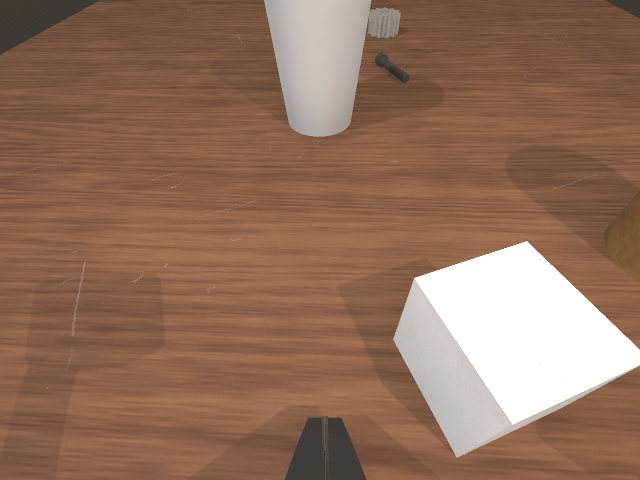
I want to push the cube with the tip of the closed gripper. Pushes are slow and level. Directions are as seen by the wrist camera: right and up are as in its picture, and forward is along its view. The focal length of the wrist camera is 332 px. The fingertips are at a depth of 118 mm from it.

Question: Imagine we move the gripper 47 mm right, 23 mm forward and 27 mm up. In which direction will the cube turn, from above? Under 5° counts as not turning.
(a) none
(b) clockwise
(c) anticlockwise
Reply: b

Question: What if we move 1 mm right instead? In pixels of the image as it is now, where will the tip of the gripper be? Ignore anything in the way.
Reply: [327, 423]
